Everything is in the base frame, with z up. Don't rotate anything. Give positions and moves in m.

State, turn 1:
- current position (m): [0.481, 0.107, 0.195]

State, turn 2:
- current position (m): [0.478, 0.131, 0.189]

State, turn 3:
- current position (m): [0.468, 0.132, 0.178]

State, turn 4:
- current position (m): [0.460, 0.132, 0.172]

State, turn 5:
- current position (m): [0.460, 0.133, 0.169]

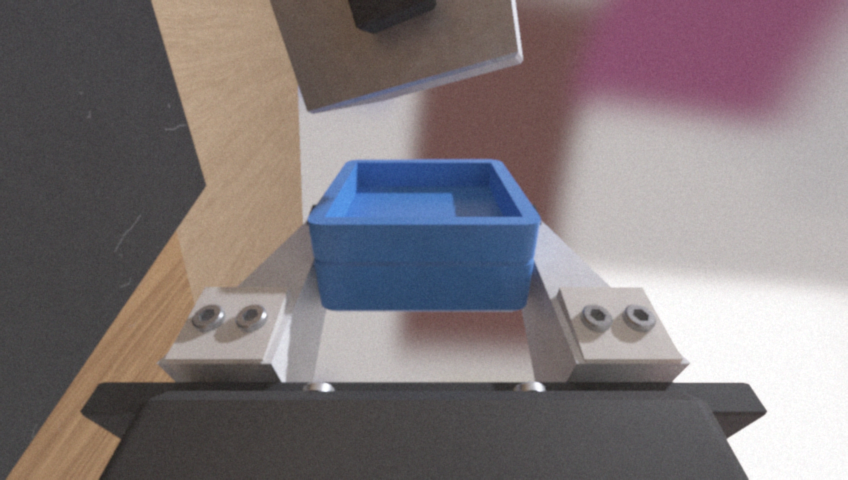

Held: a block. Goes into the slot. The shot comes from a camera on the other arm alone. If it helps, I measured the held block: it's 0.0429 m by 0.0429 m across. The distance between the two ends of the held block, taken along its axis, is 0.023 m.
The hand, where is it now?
[0.460, 0.133, 0.169]
